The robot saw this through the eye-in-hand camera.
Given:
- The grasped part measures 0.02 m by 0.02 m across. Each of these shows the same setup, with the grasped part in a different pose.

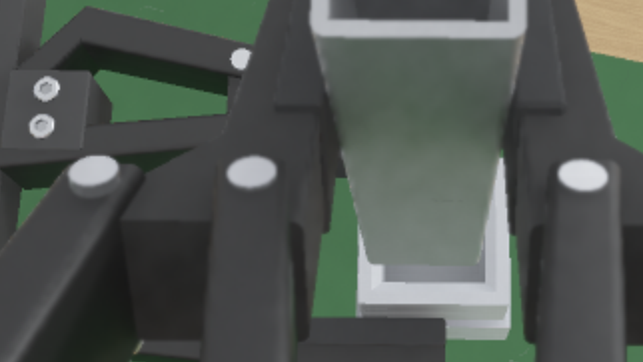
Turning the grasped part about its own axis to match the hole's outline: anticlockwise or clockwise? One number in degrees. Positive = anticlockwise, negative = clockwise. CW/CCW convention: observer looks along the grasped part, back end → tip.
0

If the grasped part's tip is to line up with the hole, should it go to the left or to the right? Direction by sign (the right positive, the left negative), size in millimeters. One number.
2

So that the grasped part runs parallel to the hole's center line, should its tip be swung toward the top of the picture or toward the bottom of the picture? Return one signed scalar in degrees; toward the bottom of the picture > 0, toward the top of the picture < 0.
0

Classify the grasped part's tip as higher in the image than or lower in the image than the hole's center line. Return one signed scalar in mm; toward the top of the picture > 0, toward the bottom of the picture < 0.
-2

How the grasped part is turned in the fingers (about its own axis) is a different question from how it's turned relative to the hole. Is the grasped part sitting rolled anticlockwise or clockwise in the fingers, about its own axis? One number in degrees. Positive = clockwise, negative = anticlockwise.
0
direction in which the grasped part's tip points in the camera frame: [0.00, 0.37, 0.93]

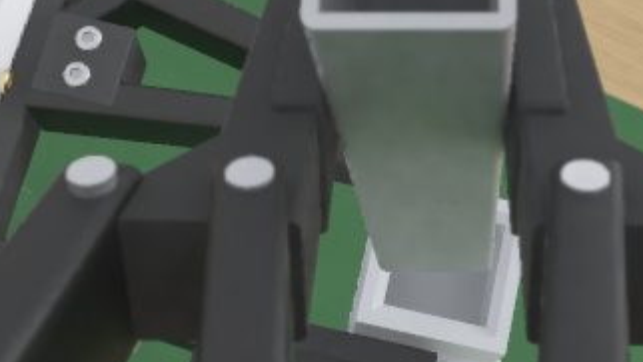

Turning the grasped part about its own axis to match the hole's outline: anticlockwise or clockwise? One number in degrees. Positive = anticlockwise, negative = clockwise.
-11

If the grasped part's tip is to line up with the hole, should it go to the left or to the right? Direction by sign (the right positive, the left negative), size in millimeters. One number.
4

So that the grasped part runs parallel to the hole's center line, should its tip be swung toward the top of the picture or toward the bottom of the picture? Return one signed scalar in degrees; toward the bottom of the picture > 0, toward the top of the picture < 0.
-2

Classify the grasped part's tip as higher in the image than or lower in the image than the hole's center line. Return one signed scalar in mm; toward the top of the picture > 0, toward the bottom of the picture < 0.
4

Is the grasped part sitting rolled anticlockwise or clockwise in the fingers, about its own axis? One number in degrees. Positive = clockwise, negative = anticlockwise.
0
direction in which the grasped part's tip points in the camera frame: [0.03, 0.39, 0.92]

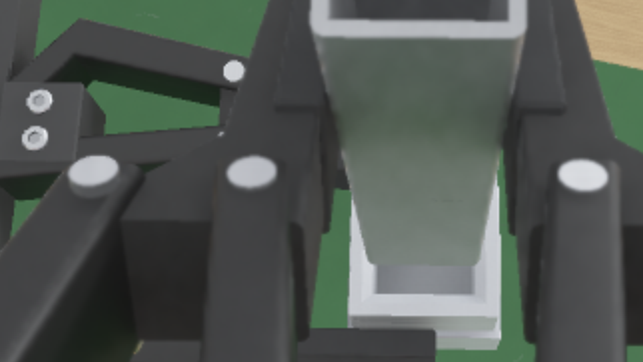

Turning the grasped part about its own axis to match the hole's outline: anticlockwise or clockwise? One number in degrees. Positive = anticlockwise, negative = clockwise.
0

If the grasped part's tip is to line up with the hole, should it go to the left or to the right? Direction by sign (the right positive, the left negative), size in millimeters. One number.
0

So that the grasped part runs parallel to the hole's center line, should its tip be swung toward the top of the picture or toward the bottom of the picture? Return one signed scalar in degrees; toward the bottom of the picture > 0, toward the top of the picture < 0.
0

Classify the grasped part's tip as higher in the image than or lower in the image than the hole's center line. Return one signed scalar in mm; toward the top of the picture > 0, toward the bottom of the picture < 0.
0

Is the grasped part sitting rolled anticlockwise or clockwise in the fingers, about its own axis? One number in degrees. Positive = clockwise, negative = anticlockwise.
0
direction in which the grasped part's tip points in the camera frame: [0.00, 0.37, 0.93]
